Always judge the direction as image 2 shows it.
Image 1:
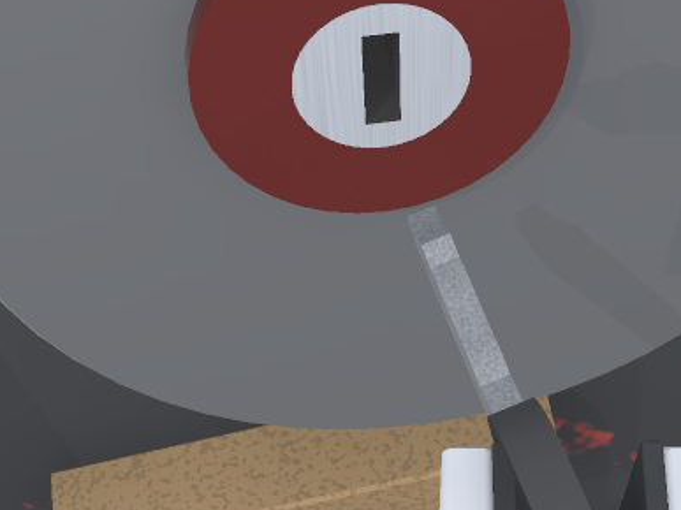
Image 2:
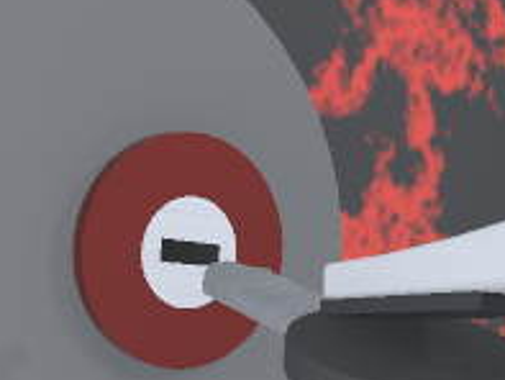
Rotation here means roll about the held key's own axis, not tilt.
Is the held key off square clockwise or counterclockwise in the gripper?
Counterclockwise

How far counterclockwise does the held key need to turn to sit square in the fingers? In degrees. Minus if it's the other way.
-11.8
